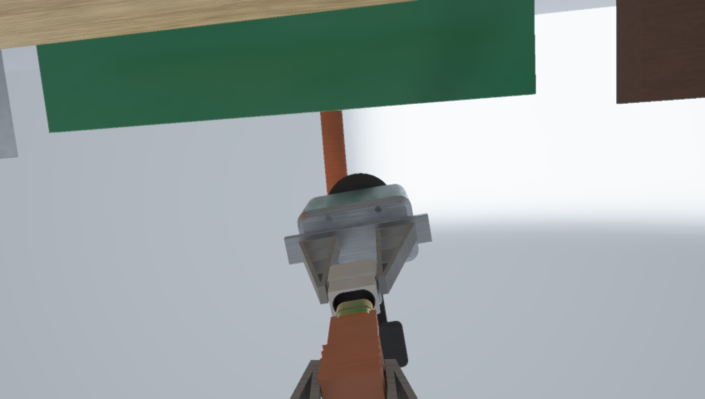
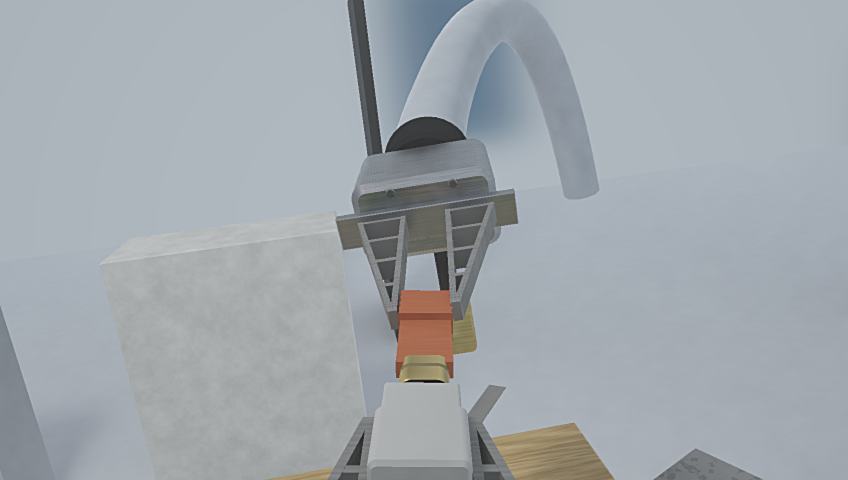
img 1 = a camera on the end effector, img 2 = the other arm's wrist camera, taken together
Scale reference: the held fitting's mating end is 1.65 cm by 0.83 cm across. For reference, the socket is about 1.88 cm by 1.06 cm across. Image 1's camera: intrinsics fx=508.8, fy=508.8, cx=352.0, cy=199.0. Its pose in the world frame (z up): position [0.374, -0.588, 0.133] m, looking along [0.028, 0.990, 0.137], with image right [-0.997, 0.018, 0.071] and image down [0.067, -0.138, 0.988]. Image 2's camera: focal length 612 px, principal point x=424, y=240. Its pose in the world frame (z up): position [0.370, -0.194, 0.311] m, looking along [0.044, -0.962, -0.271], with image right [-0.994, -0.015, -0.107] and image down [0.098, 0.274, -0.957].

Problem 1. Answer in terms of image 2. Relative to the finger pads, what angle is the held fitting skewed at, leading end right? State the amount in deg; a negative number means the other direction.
1

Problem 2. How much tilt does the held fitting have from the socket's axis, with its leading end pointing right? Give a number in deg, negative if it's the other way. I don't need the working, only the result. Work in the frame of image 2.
0

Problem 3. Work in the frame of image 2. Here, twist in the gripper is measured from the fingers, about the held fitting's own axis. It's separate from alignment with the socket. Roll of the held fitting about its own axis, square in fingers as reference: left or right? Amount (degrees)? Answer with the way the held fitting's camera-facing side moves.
right, 10°
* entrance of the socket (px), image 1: x=354, y=303
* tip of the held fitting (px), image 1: x=354, y=308
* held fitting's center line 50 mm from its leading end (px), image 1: x=353, y=362
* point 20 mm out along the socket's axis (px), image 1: x=353, y=320
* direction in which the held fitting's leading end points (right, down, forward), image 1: [0.01, -0.17, 0.99]
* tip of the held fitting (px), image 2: x=424, y=390
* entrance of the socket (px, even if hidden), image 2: x=422, y=403
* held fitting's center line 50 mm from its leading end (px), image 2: x=425, y=322
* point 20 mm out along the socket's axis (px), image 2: x=422, y=370
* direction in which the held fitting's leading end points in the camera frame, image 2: [-0.01, 0.31, -0.95]
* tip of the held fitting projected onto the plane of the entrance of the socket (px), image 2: x=423, y=405
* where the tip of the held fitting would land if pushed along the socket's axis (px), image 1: x=355, y=301

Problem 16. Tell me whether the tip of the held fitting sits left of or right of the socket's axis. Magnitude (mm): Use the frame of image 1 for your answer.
0 mm
